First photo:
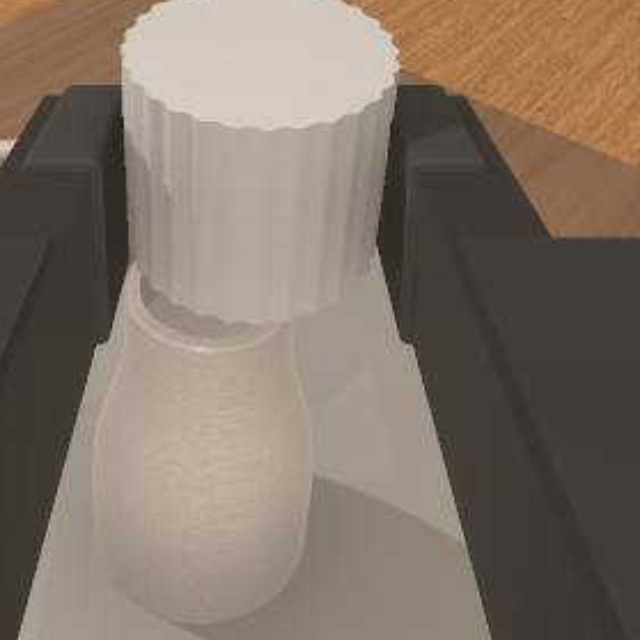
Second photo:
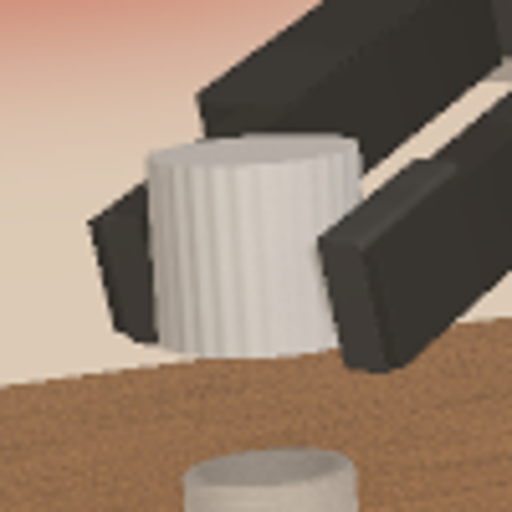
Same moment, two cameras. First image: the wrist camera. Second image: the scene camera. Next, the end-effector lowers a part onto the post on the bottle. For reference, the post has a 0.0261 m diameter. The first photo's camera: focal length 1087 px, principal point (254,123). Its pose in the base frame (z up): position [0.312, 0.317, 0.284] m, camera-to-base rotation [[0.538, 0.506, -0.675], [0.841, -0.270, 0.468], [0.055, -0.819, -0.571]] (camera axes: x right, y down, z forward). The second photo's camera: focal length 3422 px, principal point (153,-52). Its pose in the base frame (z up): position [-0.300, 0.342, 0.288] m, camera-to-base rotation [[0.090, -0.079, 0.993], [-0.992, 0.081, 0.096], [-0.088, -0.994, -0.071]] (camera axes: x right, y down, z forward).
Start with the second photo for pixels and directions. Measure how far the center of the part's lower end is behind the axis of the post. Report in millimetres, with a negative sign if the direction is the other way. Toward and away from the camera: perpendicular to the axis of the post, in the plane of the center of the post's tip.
10.2

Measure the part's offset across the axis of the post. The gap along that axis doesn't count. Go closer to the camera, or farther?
Closer.

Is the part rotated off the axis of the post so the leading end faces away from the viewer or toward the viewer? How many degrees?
0 deg

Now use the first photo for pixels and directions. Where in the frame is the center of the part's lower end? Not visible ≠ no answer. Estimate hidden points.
(251,234)

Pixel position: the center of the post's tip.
(211,285)

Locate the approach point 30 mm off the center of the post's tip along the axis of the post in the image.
(218,121)

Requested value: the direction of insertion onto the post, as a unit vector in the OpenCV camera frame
[-0.05, 0.82, 0.57]

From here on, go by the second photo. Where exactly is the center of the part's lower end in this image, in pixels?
(265,337)

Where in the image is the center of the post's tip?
(267,467)

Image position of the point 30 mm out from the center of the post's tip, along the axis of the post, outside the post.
(251,272)

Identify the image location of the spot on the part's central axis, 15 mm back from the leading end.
(258,240)

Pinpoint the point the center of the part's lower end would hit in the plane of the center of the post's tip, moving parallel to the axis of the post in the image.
(274,451)

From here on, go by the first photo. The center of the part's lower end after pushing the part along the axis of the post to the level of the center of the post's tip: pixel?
(244,330)

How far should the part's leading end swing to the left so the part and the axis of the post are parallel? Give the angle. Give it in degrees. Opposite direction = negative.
1
